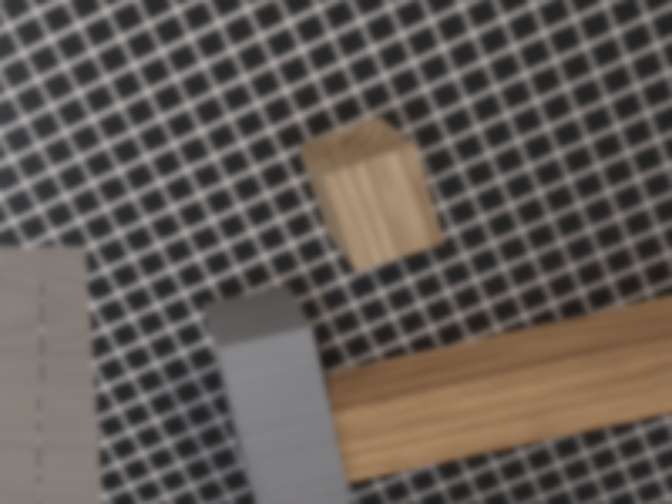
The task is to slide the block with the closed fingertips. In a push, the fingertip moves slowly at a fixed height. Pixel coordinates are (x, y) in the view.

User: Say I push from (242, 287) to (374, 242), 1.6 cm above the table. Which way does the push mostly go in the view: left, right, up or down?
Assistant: right

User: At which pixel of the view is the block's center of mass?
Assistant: (367, 191)

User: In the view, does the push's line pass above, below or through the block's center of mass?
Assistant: Below it

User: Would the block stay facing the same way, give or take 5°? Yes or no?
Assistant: No
